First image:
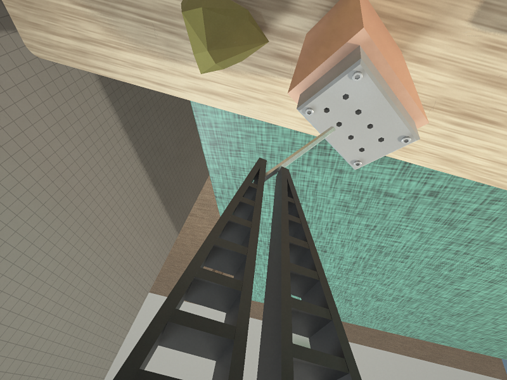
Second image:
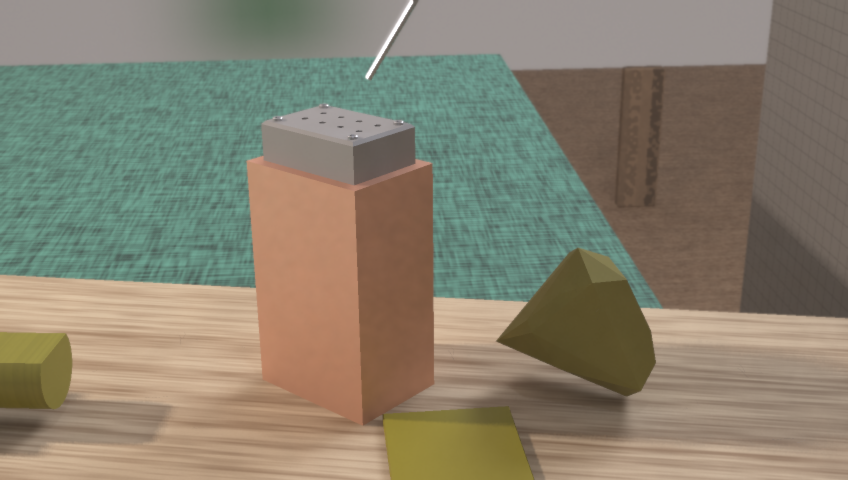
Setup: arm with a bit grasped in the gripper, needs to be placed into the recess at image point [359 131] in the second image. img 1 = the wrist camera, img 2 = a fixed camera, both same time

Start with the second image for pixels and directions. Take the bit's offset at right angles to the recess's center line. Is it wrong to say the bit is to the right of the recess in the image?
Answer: No
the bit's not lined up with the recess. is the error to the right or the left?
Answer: to the right
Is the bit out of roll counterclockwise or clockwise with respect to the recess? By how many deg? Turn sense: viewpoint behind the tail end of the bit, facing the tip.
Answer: Unclear from this view: somewhere between 6 degrees counterclockwise and 48 degrees counterclockwise. I'd look again from closer, or from another side.
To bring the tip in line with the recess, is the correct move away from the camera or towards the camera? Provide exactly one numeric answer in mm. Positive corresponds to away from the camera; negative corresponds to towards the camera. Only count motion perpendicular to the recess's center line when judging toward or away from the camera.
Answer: -6
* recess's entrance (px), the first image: [345, 96]
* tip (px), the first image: [333, 128]
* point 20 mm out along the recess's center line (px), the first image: [345, 116]
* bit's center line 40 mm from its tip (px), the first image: [279, 167]
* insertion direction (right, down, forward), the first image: [0.23, -0.73, 0.65]
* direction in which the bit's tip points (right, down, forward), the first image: [0.71, -0.52, 0.48]
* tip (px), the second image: [368, 78]
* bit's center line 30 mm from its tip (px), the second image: [402, 21]
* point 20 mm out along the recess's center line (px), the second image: [357, 88]
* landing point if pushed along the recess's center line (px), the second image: [369, 127]
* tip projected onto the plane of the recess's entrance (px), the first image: [334, 105]
